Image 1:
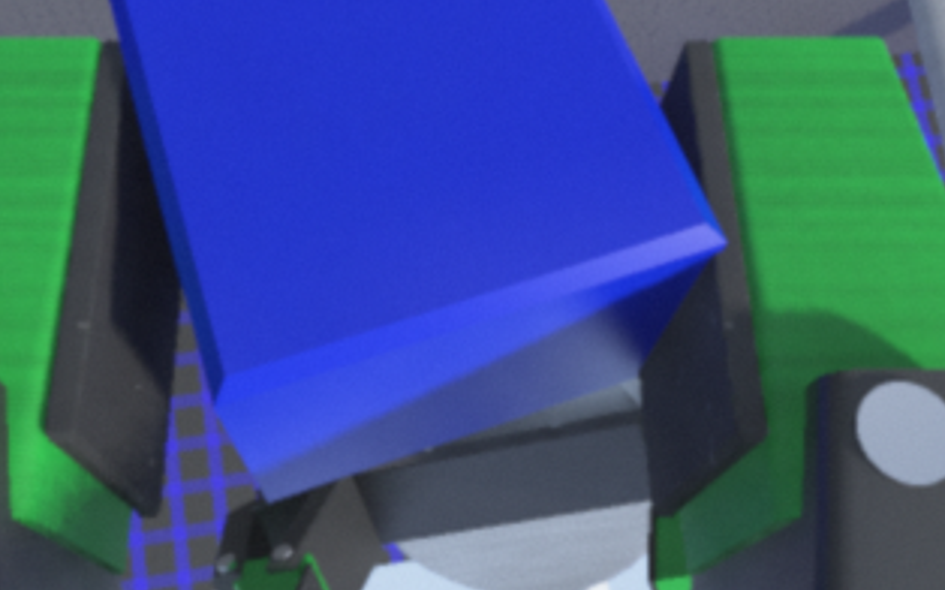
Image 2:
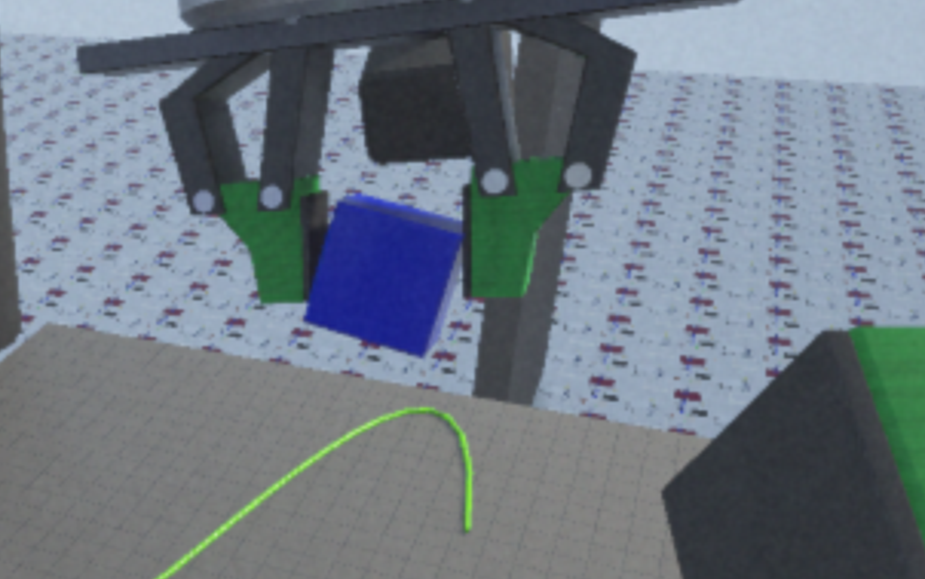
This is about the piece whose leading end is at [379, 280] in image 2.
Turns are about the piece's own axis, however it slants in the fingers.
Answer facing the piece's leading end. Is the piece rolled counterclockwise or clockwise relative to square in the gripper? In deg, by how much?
18.5 degrees clockwise
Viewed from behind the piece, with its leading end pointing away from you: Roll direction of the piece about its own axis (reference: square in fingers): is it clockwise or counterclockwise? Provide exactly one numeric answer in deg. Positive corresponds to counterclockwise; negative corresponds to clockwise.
18.5
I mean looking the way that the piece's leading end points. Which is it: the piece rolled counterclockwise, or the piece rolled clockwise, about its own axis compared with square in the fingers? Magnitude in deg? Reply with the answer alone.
18.5 degrees counterclockwise
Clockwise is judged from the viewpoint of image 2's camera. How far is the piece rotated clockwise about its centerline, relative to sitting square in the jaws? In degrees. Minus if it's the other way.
18.5
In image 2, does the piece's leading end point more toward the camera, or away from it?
toward
